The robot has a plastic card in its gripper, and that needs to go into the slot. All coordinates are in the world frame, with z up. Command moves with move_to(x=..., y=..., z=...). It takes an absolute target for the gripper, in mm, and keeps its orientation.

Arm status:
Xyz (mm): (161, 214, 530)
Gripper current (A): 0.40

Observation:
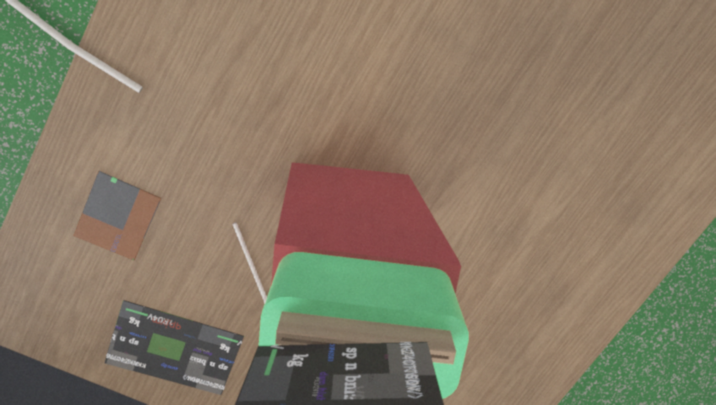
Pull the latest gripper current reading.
0.40 A
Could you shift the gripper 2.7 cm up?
move_to(x=161, y=214, z=557)
